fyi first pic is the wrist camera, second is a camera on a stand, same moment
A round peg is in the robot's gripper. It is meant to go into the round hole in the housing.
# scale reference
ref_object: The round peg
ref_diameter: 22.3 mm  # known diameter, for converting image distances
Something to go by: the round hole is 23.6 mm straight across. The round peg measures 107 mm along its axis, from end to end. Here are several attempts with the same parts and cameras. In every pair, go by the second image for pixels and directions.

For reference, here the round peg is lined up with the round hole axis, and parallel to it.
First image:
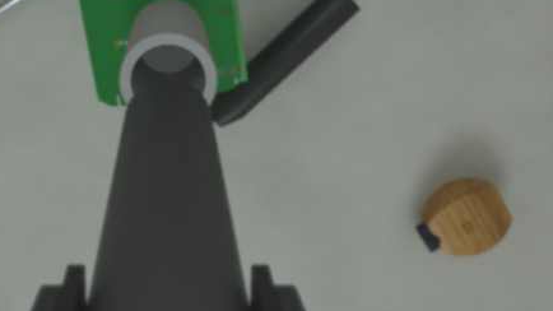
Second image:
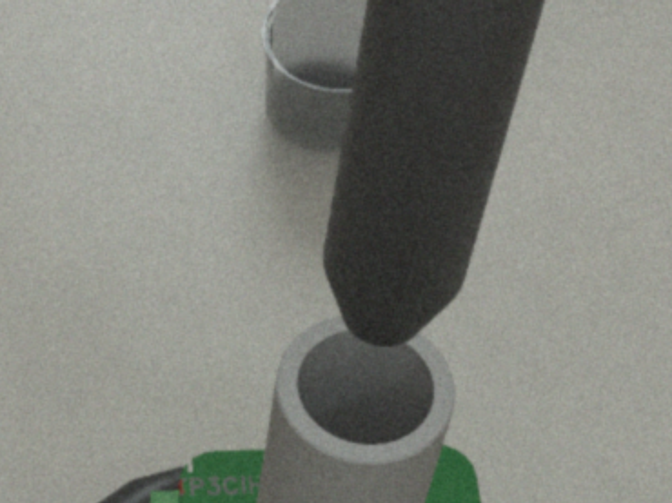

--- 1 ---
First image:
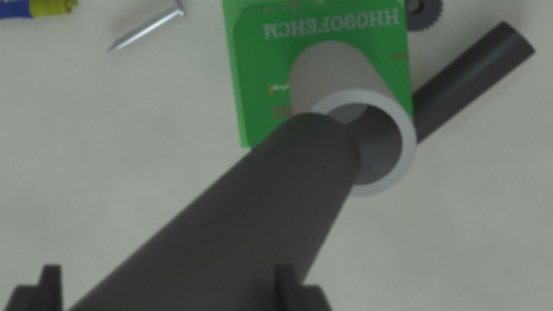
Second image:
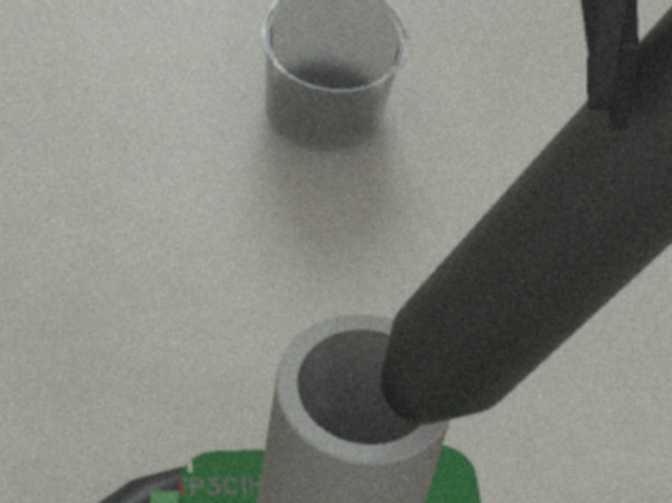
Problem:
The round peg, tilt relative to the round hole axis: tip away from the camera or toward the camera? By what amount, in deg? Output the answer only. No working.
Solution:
0 degrees
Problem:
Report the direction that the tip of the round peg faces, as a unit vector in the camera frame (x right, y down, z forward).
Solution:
[-0.33, 0.38, 0.87]
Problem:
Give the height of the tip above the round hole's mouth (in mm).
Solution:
2.2 mm

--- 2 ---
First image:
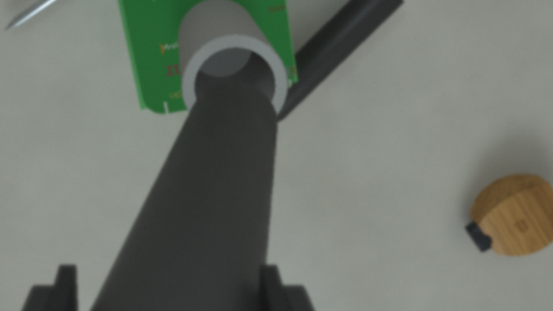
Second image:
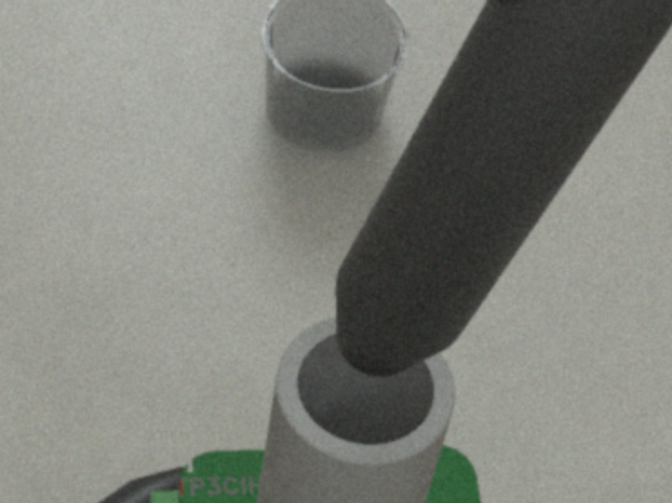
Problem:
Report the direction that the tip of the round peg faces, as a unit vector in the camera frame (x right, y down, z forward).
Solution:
[-0.23, 0.44, 0.87]
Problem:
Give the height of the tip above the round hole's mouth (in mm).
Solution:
9.4 mm
